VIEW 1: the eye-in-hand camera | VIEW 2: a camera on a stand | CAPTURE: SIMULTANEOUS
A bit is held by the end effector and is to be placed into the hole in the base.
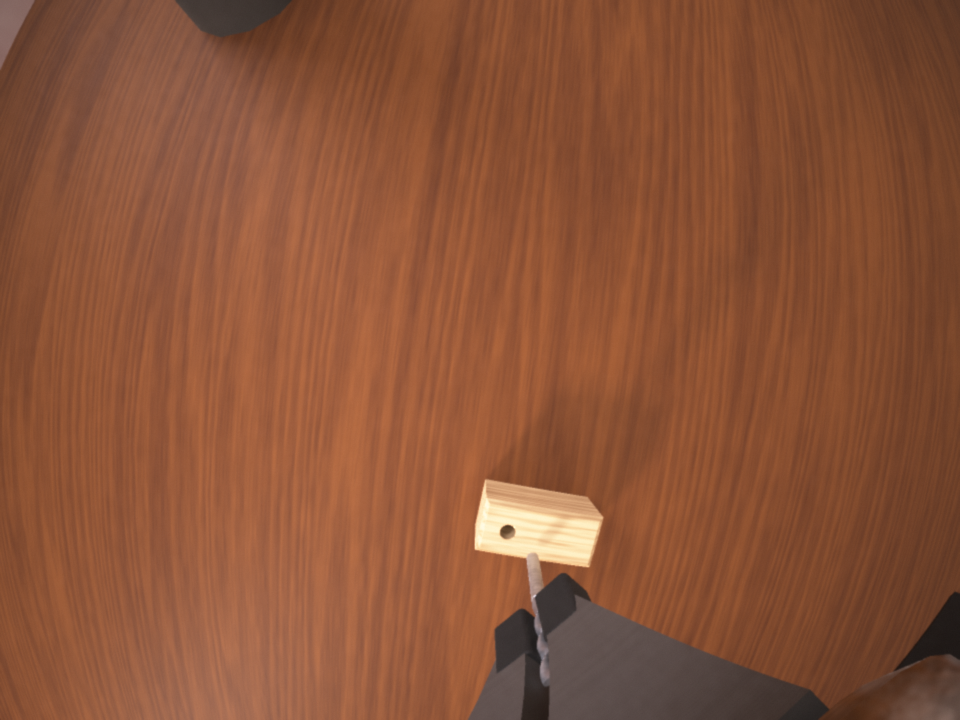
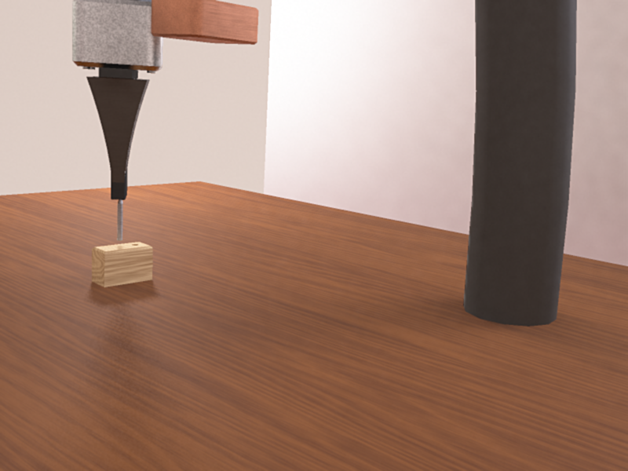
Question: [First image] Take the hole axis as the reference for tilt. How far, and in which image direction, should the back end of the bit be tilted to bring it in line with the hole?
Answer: 3° to the right
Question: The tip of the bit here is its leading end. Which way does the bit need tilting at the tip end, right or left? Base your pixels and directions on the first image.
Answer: Left
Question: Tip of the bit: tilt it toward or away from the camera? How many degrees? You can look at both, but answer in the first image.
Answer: Away, 2°
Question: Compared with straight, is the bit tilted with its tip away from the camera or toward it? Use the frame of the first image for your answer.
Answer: It's tilted with its tip toward the camera.
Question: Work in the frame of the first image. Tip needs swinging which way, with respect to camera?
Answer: Away from the camera.
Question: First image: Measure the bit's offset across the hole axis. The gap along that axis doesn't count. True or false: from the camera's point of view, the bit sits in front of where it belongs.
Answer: False
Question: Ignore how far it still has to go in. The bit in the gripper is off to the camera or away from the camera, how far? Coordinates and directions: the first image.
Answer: Away from the camera, 9 mm.
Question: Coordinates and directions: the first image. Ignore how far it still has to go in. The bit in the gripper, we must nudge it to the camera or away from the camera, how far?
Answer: To the camera, 9 mm.
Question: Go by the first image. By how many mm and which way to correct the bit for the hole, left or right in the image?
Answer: 6 mm left
